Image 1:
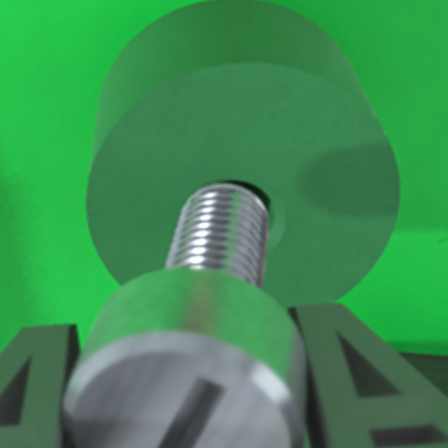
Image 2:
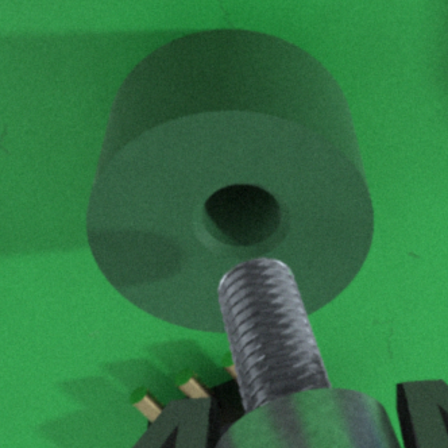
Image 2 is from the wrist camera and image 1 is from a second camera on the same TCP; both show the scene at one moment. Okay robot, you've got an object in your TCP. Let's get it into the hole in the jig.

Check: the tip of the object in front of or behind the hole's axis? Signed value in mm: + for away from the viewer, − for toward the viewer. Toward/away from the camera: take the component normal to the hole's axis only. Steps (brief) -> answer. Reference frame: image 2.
Image 2: tip at (255, 283), hole at (241, 221)
Image 1: tip at (225, 220), hole at (232, 222)
Let g be the gap along the axis, d the offset away from image 2's camera, and s the offset to the right in image 2
s ≈ 1.8 mm
In image 2 it looks 9.4 mm out along the axis: 0.62 g + 0.78 d - 0.01 s = 9.4
In image 1 it looks -0.4 mm out along the axis: 0.55 g - 0.83 d - 0.14 s = -0.4
Solving: g = 8.2 mm, d = 5.6 mm
Final answer: 5.6

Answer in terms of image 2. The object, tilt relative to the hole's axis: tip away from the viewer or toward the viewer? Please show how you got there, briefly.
Tip at (255, 283)
20 mm back along its center line: (285, 388)
If it were straight, that would be at (258, 388)
The difference has a component of 3.8 px away from the viewer
At about 4.88 px/mm, that's 3.8 / 4.88 = 0.8 mm
Its tail end leans asin(0.8 / 20) = 2° that way, so its tip points toward the viewer
Final answer: Toward
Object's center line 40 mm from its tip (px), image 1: (180, 436)
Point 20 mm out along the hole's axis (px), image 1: (245, 310)
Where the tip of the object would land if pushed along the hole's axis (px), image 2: (253, 248)
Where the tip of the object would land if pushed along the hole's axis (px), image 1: (221, 189)

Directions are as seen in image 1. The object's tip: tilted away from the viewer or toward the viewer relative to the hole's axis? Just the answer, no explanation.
Away

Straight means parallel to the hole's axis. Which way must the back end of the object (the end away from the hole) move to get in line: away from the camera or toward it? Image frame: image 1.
Away from the camera

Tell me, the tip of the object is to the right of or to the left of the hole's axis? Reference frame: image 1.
Left

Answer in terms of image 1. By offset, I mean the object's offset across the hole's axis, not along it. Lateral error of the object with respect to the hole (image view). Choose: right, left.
Left
